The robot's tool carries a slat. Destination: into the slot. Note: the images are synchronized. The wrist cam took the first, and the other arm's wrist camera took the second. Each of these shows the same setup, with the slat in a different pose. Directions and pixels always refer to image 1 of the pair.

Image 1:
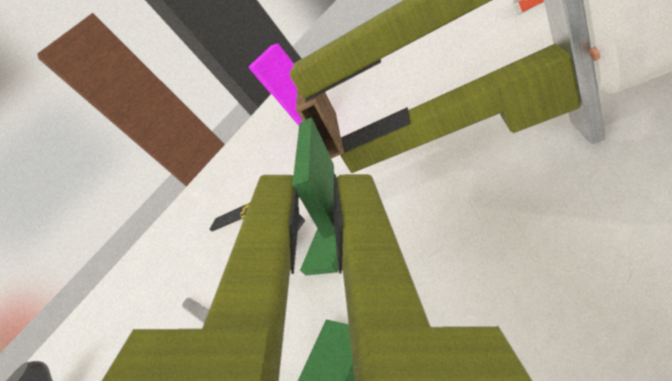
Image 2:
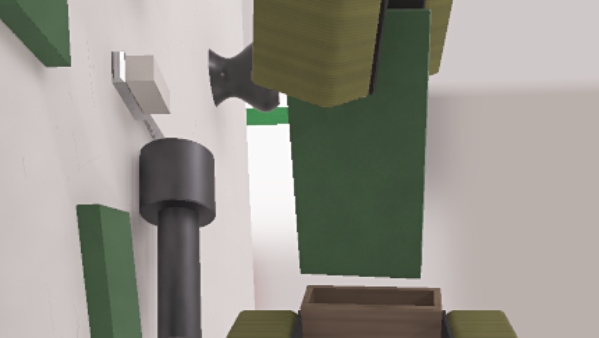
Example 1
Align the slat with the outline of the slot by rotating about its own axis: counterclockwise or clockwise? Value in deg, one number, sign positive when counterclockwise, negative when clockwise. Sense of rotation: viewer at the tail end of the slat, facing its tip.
3.0
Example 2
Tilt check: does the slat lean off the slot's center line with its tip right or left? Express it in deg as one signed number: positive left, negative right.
-2.2
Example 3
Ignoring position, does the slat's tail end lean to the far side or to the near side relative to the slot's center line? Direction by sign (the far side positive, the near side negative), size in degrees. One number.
0.9
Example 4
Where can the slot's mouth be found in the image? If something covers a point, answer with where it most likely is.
[320, 132]

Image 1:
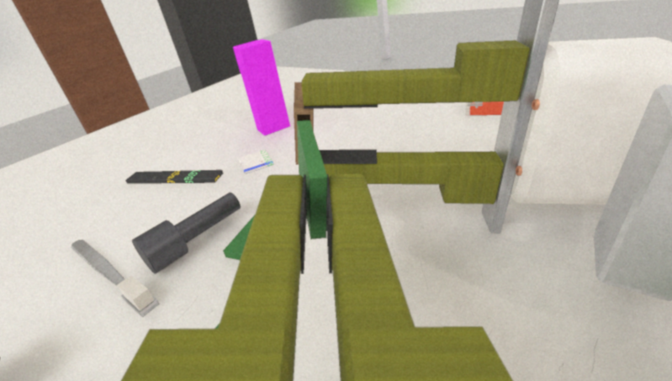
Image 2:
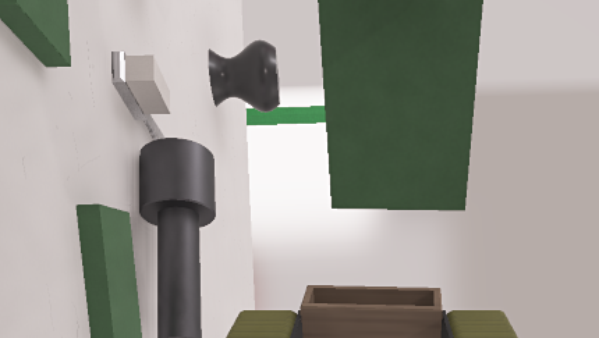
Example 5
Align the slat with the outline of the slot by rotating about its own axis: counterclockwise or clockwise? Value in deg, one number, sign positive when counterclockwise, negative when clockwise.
0.0
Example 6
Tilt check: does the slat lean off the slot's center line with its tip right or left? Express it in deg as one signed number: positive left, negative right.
4.8
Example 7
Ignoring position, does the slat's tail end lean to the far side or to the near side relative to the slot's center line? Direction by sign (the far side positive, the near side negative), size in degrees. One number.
0.1
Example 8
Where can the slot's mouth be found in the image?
[304, 139]
